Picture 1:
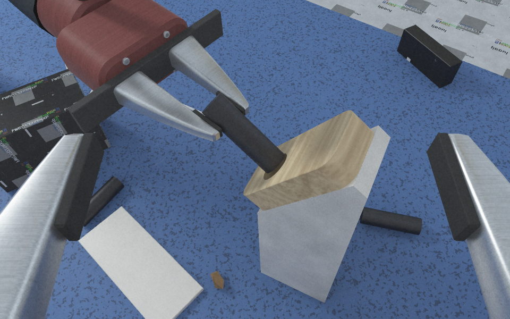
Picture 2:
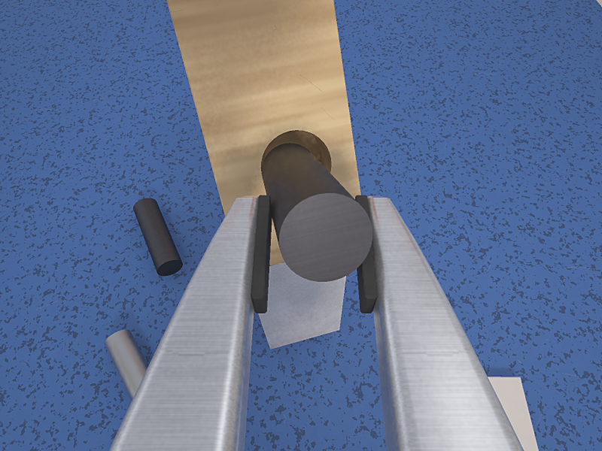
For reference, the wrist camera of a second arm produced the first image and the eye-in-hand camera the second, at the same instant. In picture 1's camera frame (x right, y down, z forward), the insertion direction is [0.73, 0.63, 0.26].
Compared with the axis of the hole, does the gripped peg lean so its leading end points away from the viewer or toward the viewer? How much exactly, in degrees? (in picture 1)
Toward, 1 degree

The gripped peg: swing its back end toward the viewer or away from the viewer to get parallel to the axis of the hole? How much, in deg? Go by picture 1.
Toward, 1 degree

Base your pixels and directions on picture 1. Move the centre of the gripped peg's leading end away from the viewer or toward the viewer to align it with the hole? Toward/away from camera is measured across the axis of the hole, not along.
Toward

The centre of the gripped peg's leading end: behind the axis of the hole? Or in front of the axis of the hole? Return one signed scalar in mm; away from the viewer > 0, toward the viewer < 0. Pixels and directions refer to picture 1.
2.0

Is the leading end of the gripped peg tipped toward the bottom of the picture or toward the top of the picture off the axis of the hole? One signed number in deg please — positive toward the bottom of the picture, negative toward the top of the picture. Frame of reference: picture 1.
3

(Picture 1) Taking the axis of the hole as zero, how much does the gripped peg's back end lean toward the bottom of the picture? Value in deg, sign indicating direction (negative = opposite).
-3
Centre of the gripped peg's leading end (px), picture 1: (275, 163)
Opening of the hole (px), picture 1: (274, 166)
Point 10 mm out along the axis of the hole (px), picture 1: (263, 156)
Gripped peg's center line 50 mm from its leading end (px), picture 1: (218, 109)
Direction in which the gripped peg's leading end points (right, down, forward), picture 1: [0.71, 0.66, 0.25]
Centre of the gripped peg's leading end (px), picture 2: (289, 171)
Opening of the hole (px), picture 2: (296, 166)
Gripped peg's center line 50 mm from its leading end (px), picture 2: (320, 227)
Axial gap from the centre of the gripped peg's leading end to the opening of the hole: 0.5 mm
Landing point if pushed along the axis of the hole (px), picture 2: (289, 170)
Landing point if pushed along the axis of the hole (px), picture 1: (275, 163)
